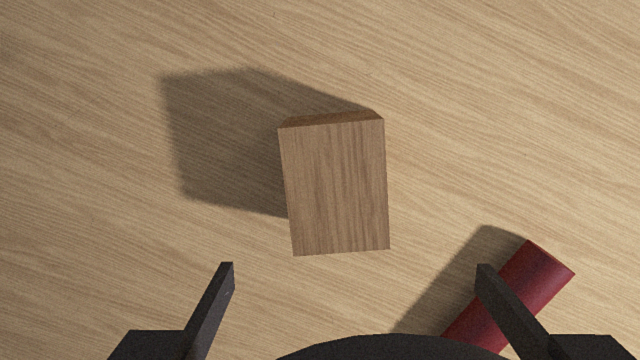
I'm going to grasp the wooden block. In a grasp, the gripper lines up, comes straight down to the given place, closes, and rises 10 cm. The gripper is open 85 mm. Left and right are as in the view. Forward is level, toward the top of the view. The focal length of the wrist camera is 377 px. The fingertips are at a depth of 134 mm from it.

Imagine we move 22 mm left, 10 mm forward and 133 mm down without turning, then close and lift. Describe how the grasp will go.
A finger hits the wooden block on the way in.

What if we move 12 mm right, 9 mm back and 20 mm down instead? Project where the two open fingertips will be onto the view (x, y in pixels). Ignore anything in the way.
[275, 267] and [481, 268]

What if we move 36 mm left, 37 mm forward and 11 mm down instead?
[137, 166] and [373, 166]

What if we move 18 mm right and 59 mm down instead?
[297, 214] and [466, 215]
